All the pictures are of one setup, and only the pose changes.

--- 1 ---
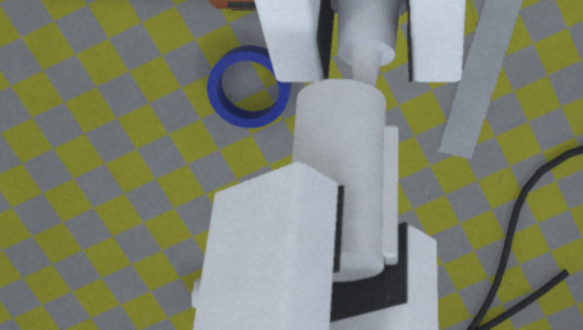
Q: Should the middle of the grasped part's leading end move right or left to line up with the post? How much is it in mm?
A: right, 4.1 mm
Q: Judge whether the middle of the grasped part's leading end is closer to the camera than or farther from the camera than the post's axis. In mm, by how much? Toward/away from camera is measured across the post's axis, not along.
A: closer, 1.4 mm
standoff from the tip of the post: 3.2 mm

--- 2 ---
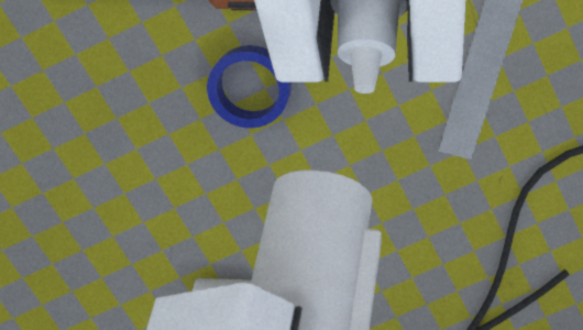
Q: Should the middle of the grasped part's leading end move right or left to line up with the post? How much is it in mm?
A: right, 6.0 mm
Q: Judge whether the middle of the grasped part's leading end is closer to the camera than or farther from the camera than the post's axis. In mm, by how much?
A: closer, 8.2 mm
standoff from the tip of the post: 23.4 mm

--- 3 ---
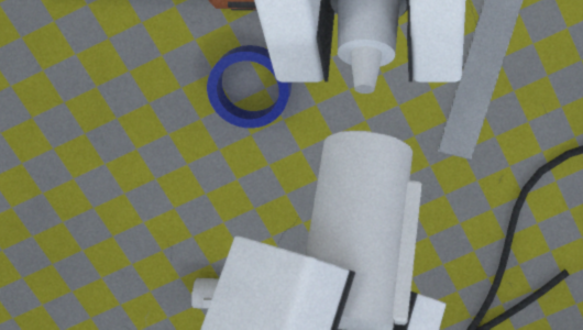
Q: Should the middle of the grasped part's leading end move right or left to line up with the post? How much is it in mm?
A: left, 1.3 mm
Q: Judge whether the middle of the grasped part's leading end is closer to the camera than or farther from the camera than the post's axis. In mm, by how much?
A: farther, 1.4 mm
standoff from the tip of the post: 10.9 mm

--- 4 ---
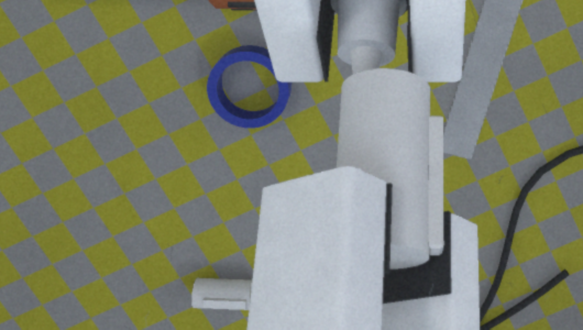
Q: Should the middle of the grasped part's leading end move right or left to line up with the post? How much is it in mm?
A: left, 4.0 mm
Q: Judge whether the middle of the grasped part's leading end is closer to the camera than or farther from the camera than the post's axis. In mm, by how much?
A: closer, 3.2 mm
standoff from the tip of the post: 1.2 mm

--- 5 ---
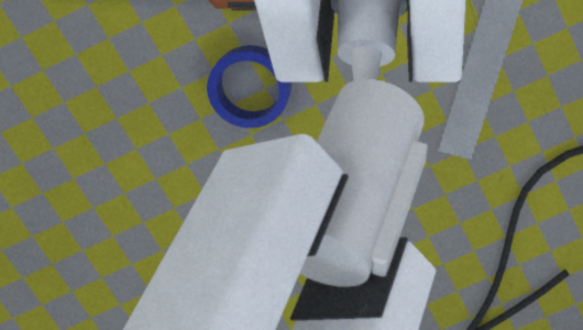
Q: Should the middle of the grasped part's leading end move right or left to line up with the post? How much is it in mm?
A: left, 3.3 mm
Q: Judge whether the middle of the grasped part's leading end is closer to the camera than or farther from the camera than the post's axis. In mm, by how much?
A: closer, 3.6 mm
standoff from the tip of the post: 5.7 mm

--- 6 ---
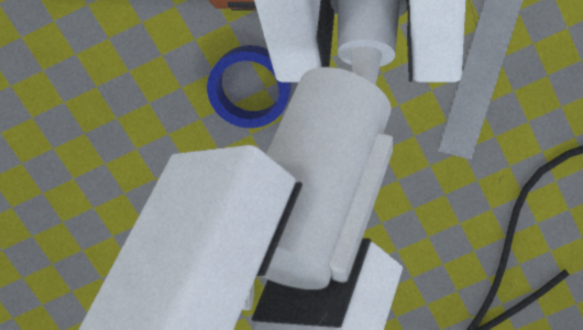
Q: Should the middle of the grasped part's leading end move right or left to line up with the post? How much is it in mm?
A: right, 3.2 mm
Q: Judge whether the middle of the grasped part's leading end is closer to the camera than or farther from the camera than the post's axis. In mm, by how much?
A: closer, 11.8 mm
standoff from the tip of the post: 7.3 mm

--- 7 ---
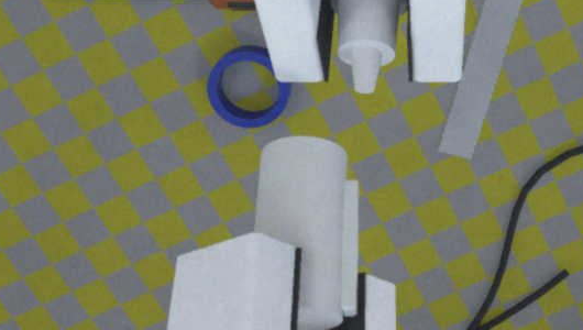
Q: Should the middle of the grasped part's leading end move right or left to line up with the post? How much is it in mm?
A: right, 10.4 mm
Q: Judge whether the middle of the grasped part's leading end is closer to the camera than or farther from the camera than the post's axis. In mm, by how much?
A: farther, 9.8 mm
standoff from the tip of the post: 9.8 mm
